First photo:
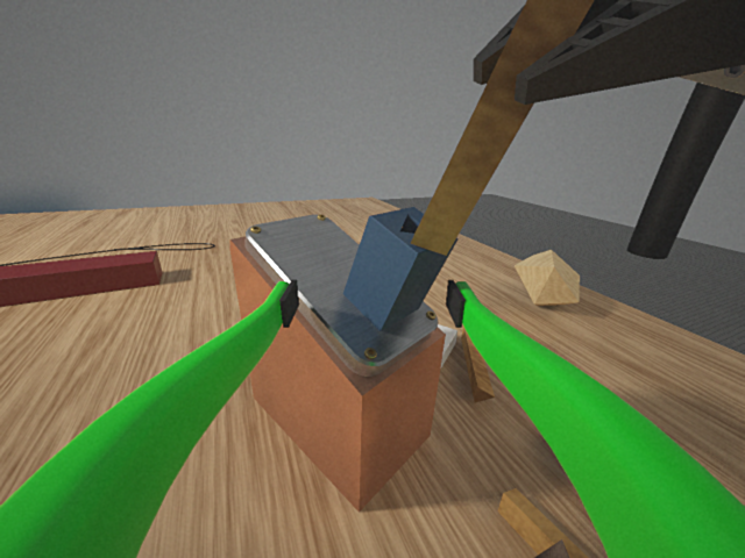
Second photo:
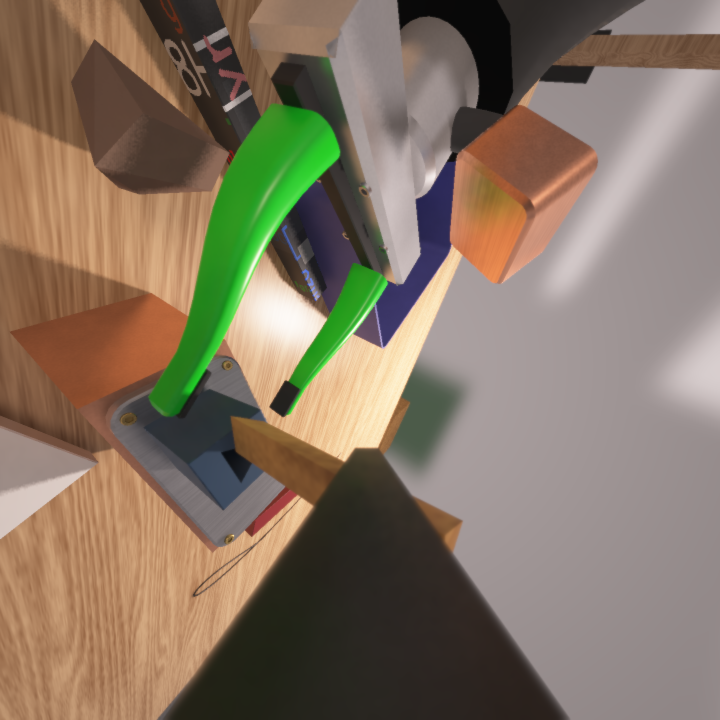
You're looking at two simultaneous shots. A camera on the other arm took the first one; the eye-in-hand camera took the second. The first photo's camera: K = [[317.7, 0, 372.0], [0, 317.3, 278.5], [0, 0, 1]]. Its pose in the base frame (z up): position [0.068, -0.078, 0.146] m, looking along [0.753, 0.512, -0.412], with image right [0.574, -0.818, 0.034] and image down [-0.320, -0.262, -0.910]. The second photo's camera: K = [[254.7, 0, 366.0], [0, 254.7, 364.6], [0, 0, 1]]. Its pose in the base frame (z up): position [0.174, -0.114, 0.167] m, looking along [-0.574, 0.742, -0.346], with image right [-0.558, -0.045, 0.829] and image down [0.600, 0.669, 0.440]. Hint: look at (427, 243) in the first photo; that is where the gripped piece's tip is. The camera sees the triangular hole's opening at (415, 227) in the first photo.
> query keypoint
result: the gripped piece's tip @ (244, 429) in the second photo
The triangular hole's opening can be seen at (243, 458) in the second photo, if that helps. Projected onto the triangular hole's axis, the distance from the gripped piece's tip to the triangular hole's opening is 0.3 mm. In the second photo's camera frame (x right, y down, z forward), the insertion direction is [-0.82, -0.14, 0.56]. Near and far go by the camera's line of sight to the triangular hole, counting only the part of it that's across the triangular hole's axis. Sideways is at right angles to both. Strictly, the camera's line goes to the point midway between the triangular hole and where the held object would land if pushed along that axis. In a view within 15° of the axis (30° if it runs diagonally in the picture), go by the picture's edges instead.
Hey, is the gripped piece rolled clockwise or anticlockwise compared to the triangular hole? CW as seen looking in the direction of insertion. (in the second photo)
Clockwise

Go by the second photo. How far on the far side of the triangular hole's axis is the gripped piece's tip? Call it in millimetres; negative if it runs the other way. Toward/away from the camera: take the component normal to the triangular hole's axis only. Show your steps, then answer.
The second photo: leading end at (244, 429), triangular hole at (243, 458)
The first photo: leading end at (427, 243), triangular hole at (415, 227)
Let g be the gap along the axis, d the offset away from the second photo's camera, and s the offset downward in the second photo
s ≈ -7.6 mm
In the second photo it looks -5.4 mm out along the axis: 0.63 g + 0.77 d + 0.05 s = -5.4
In the first photo it looks -3.4 mm out along the axis: 0.9 g + 0.05 d + 0.44 s = -3.4
Solving: g = 0.3 mm, d = -6.8 mm
Answer: -6.8

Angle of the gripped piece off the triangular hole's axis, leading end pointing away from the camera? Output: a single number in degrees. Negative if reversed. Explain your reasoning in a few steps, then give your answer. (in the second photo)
If it were straight, the gripped piece would be seen about 36° from end-on
It's seen about 35° from end-on
Its tail end leans 36 - 35 = 1° nearer to the camera, so its leading end points further from the camera
Answer: 1
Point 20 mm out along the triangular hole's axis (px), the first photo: (439, 173)
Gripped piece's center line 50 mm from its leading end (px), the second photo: (364, 499)
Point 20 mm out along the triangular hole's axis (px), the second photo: (280, 482)
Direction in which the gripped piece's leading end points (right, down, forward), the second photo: [-0.80, -0.15, 0.58]
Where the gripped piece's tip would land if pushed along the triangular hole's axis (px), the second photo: (243, 429)
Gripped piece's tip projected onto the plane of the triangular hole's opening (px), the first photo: (427, 244)
